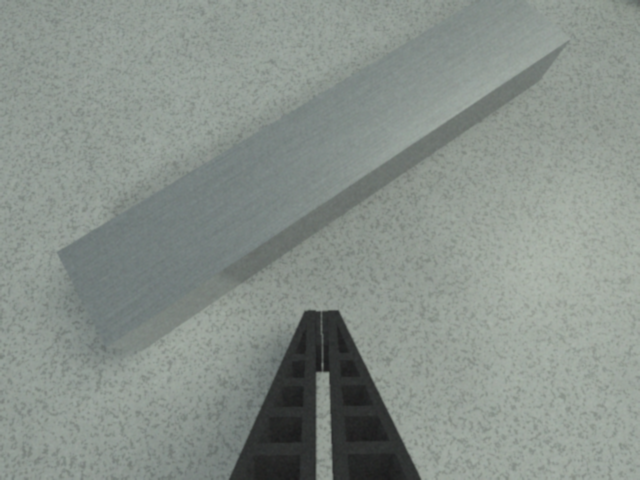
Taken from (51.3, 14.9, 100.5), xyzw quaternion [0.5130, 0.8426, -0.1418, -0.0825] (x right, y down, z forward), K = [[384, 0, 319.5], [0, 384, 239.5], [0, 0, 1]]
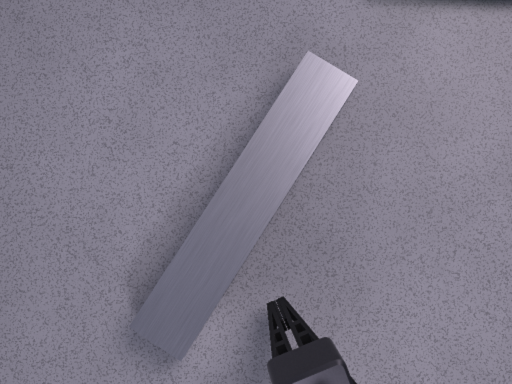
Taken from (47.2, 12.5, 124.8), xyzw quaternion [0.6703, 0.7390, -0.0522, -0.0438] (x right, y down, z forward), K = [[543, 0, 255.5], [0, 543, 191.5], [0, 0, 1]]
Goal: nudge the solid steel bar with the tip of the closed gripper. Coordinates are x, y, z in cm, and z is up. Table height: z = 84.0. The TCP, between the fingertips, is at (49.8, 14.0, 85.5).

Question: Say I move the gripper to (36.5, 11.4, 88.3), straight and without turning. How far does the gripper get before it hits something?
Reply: About 5.2 cm
